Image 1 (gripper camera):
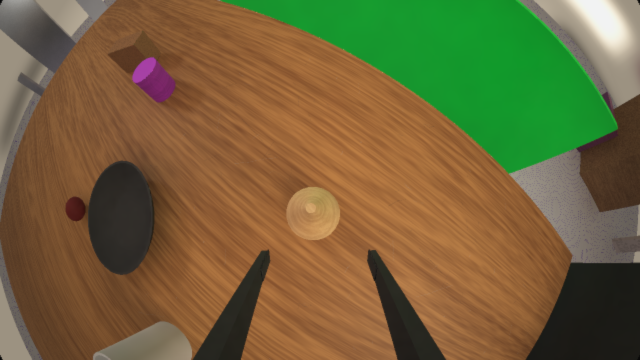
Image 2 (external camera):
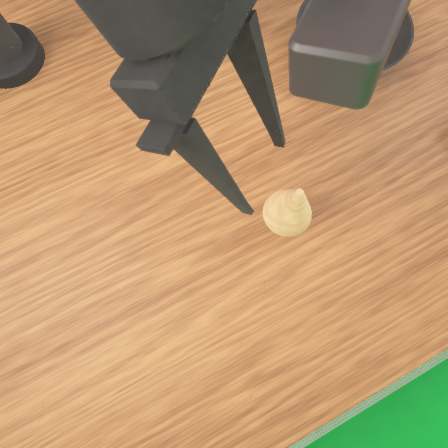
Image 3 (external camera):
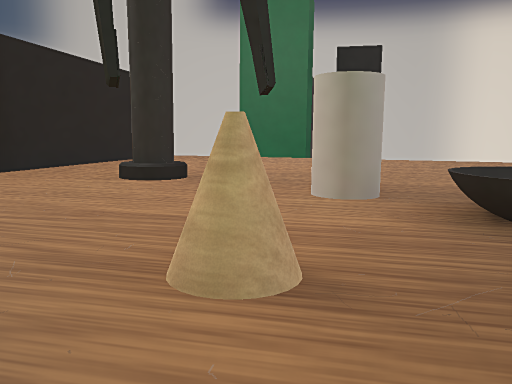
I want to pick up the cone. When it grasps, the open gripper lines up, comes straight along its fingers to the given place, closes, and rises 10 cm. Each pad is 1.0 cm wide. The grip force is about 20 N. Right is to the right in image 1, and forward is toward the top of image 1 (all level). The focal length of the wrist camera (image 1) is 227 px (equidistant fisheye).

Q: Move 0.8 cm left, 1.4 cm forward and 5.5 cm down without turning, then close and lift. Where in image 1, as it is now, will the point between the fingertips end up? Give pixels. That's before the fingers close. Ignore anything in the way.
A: (309, 233)

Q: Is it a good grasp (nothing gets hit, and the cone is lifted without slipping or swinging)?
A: No.

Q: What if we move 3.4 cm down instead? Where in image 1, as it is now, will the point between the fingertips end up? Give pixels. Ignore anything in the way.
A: (318, 251)

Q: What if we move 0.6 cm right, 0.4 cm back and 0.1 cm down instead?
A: (327, 262)
